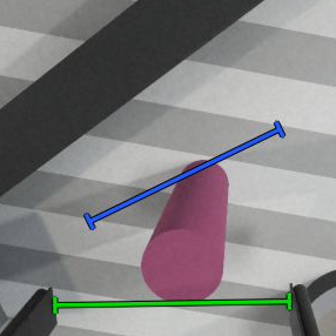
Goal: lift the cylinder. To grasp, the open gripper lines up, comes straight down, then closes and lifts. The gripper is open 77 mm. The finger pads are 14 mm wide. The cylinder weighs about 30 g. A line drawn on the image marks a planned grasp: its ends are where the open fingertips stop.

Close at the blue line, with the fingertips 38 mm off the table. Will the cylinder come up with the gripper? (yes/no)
no
